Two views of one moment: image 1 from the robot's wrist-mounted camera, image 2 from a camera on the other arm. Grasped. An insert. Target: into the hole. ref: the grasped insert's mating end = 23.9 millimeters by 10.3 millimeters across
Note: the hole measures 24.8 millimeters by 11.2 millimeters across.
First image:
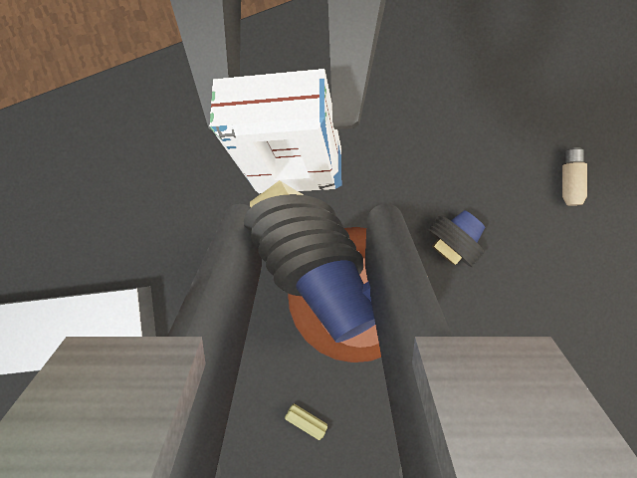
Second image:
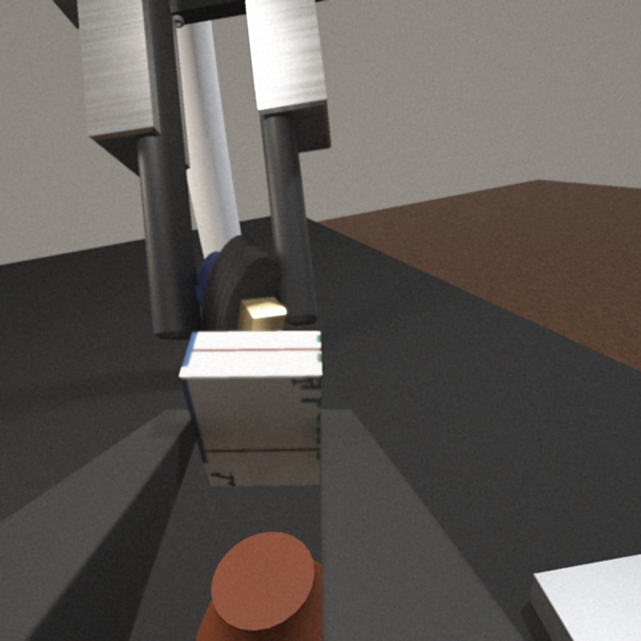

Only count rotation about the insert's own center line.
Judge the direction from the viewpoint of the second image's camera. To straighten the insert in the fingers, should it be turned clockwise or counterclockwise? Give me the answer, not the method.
counterclockwise
